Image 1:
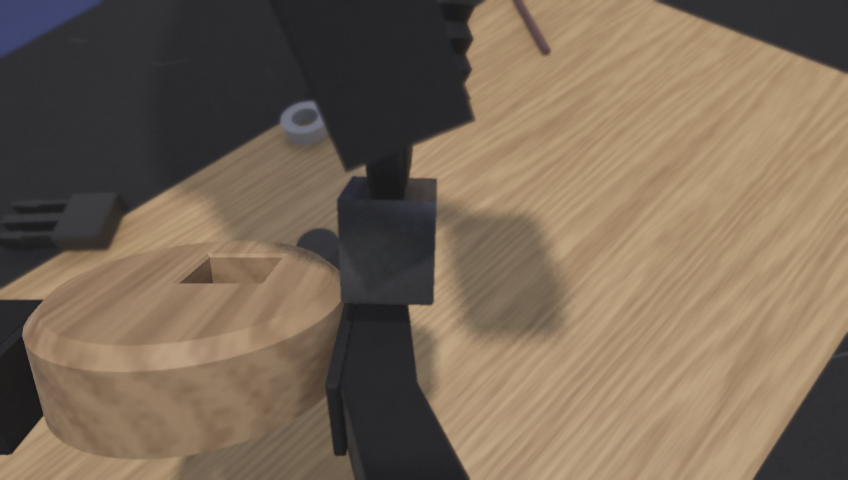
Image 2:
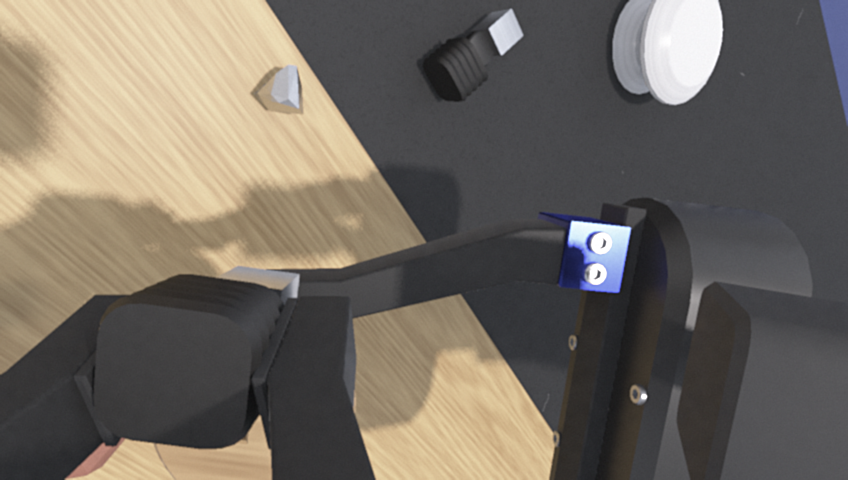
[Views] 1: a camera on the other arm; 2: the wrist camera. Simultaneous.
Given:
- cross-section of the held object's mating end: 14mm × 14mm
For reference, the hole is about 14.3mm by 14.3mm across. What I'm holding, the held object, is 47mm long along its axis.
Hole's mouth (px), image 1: (232, 267)
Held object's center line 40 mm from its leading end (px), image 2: (193, 360)
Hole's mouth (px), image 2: (218, 411)
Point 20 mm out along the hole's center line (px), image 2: (177, 456)
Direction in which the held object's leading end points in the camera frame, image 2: [-0.01, -0.14, 0.99]
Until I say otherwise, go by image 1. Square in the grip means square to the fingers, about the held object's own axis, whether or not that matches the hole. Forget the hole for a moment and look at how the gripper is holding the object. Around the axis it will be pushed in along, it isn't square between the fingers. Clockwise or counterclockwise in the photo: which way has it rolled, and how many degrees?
clockwise, 8 degrees
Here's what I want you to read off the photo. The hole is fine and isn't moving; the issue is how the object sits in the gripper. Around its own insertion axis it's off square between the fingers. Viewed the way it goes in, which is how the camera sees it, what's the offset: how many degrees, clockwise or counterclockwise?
8 degrees clockwise
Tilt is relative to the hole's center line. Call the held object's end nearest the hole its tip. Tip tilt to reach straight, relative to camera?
3° toward the camera.
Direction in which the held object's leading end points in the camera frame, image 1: [-0.02, 0.94, 0.35]
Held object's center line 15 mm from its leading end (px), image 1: (391, 196)
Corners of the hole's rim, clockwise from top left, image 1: (176, 282), (209, 254), (282, 254), (260, 282)
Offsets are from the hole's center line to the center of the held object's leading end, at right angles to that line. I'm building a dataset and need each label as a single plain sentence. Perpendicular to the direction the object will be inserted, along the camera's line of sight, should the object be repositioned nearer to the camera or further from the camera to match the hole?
It should be repositioned further from the camera.
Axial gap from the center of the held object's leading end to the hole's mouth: 0.6 mm
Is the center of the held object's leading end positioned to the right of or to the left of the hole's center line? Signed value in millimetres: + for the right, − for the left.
26.3
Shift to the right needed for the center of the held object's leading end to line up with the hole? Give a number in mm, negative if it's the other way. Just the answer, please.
-26.3
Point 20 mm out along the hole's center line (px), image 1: (219, 157)
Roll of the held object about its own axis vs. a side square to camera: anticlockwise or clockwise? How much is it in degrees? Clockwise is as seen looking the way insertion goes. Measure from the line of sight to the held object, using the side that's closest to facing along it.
Clockwise, 5°
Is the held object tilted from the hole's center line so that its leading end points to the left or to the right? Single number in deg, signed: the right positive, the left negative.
-1
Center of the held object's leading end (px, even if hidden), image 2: (266, 298)
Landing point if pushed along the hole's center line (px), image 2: (267, 298)
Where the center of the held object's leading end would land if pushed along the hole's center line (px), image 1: (391, 288)
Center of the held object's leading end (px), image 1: (391, 285)
